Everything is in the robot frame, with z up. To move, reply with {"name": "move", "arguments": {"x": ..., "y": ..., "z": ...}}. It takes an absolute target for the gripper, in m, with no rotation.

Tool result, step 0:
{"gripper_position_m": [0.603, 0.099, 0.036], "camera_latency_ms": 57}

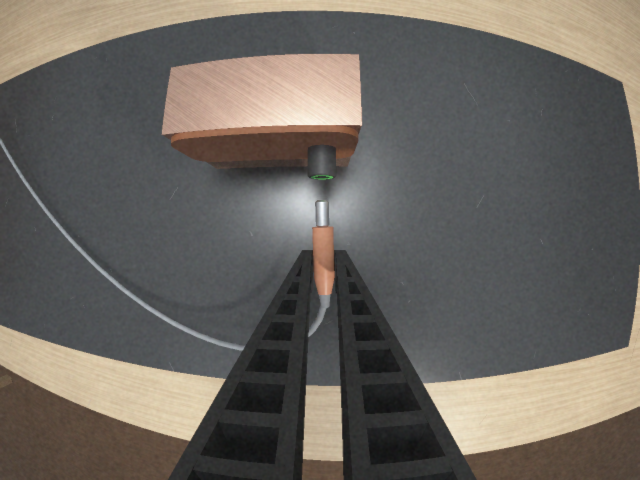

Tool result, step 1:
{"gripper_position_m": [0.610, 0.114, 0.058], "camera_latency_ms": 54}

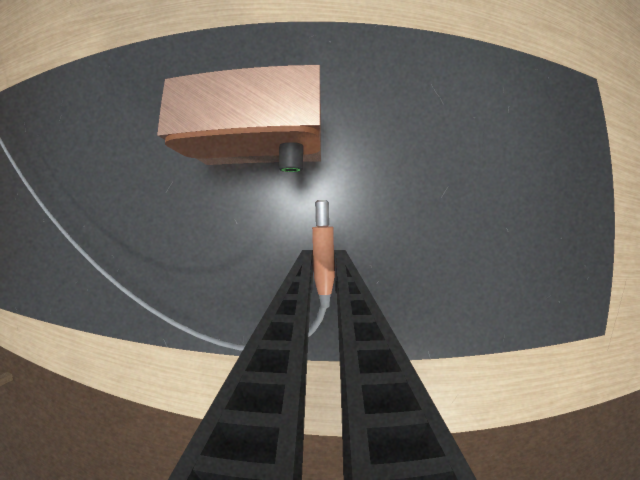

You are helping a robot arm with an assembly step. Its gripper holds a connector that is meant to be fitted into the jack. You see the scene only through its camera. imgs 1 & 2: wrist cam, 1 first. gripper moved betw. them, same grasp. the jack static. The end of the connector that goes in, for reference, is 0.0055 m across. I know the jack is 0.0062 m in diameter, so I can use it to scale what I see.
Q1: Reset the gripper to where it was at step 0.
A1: {"name": "move", "arguments": {"x": 0.603, "y": 0.099, "z": 0.036}}
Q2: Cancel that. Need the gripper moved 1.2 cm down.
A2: {"name": "move", "arguments": {"x": 0.610, "y": 0.114, "z": 0.046}}
